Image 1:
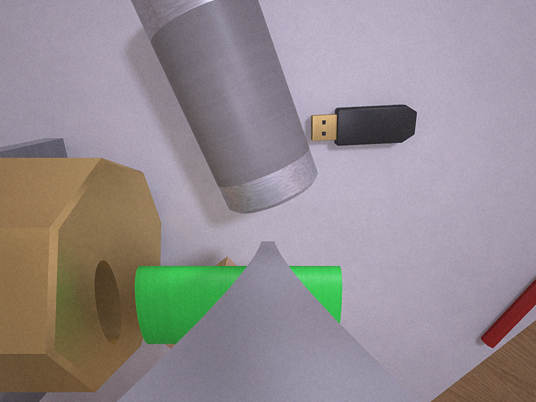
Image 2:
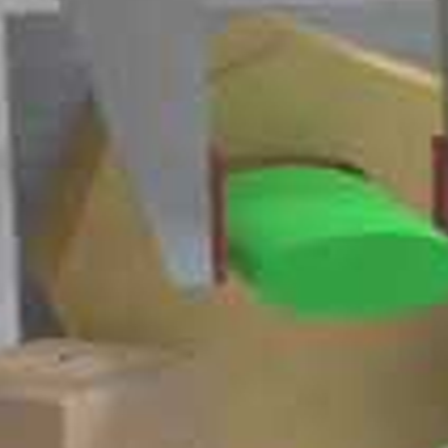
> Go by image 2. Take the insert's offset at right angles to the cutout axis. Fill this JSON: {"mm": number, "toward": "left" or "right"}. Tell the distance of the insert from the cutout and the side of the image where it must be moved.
{"mm": 0.8, "toward": "right"}
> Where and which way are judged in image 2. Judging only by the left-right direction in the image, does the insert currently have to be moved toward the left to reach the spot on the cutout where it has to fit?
No
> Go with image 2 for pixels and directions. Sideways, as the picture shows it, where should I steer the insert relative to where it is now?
Further right
